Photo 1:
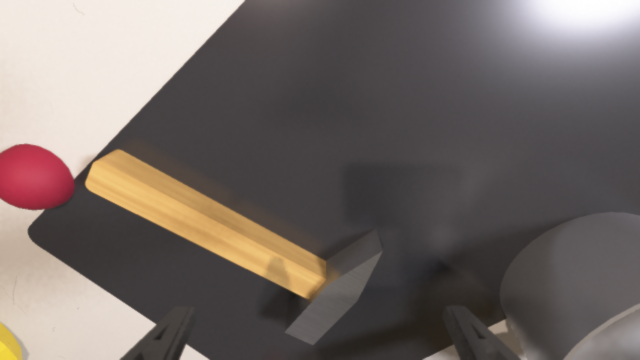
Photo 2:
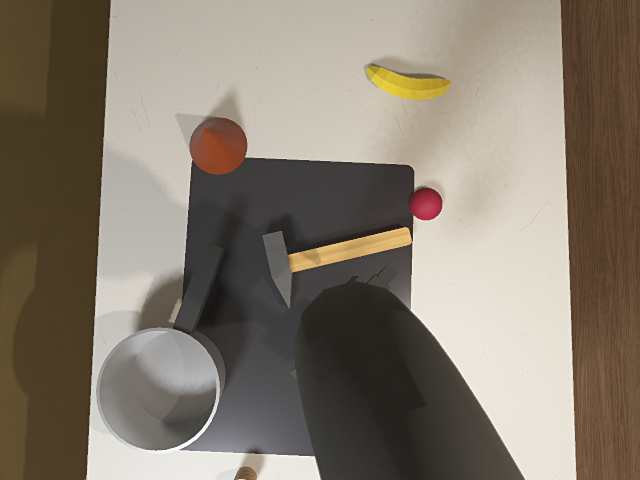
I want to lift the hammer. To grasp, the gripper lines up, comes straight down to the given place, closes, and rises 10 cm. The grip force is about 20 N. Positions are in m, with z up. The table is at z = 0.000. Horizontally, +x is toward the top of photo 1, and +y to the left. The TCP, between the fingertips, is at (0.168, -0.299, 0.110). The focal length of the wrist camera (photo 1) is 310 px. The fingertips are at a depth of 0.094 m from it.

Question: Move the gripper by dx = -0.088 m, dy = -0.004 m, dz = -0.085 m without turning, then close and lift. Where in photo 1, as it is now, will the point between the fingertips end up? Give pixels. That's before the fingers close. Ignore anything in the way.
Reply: (325, 303)

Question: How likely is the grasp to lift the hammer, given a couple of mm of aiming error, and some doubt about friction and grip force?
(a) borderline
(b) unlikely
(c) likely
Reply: a

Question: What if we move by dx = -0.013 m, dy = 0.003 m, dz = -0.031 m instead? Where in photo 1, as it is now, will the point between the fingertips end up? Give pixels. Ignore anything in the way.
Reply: (312, 273)

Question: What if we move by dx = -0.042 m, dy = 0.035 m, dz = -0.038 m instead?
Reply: (246, 309)
